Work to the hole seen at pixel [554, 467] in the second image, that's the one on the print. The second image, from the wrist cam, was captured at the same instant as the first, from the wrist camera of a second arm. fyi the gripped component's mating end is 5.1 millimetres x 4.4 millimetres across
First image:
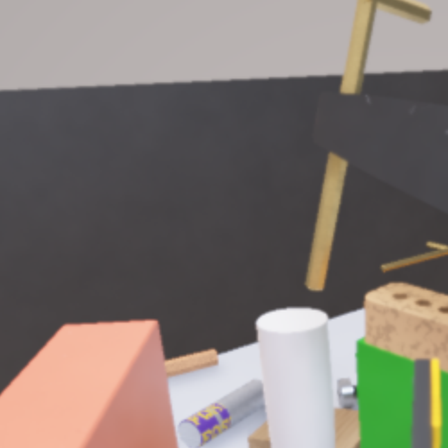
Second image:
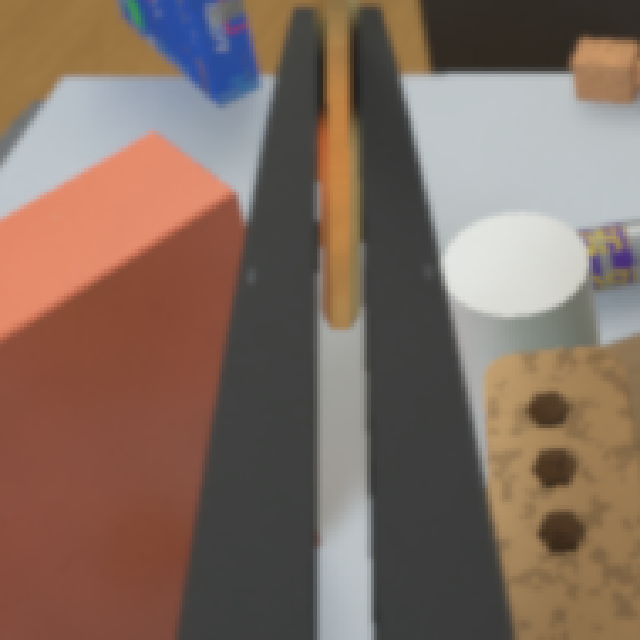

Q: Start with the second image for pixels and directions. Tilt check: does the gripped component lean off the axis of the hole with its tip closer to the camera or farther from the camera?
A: Farther
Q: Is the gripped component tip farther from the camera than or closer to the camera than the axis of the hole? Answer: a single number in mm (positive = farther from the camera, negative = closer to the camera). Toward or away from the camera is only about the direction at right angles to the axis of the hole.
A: 24.0
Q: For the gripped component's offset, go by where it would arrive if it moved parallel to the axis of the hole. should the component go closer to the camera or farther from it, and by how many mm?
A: closer to the camera, 24.0 mm
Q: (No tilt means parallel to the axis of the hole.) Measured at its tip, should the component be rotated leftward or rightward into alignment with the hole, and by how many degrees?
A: Rightward, 8.4°
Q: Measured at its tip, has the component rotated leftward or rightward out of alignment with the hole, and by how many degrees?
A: Leftward, 8.4°
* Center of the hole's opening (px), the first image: (423, 302)
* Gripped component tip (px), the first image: (313, 287)
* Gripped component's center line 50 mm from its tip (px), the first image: (347, 109)
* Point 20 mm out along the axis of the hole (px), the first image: (427, 239)
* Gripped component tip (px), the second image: (341, 317)
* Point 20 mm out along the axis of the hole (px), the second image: (539, 358)
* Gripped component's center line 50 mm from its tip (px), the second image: (337, 55)
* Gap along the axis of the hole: 7.0 mm
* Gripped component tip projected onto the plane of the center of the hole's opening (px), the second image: (349, 352)
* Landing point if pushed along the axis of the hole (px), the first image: (314, 310)
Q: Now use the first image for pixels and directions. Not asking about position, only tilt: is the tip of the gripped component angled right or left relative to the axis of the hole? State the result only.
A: Left
